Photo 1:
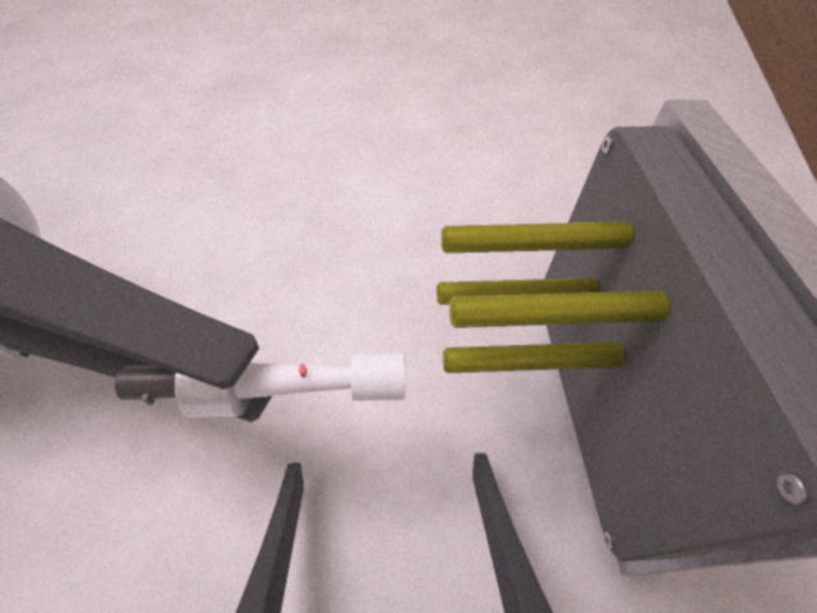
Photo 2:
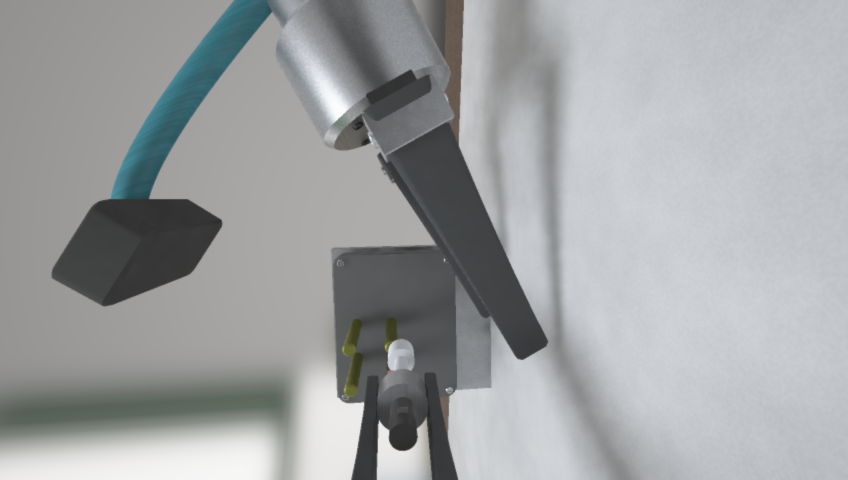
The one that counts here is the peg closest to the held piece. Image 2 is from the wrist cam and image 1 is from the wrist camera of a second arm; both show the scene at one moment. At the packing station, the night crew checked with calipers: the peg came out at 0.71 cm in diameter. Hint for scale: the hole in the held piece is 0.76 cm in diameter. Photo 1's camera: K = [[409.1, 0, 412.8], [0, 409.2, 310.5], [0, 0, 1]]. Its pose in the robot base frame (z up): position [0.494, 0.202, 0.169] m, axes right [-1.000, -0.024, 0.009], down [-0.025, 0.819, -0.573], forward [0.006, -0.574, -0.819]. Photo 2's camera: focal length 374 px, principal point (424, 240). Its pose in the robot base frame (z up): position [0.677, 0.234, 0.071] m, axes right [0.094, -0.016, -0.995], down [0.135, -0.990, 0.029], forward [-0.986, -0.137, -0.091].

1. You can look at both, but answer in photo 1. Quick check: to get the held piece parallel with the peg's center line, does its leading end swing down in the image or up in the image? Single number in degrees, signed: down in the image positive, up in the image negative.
-1
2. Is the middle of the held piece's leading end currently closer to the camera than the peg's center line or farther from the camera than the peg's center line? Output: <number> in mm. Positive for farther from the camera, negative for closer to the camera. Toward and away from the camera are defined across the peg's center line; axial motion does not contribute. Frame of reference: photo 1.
3
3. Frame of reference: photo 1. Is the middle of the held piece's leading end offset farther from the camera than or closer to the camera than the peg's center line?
farther
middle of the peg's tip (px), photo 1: (443, 360)
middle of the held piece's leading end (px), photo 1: (404, 376)
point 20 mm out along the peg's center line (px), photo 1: (368, 363)
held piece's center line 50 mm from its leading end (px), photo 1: (218, 380)
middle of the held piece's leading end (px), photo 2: (400, 351)
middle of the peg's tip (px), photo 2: (391, 347)
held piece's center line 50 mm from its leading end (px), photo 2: (402, 399)
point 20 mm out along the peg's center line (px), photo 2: (391, 362)
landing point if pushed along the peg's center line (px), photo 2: (400, 344)
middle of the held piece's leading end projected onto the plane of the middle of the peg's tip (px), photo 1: (442, 374)
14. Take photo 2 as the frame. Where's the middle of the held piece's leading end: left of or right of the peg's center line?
right
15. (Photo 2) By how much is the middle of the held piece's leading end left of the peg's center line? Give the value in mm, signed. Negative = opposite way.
-5
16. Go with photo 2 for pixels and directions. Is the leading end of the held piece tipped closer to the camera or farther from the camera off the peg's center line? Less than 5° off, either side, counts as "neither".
neither
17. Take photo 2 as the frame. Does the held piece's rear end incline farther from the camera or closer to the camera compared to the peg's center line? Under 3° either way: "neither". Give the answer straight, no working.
neither
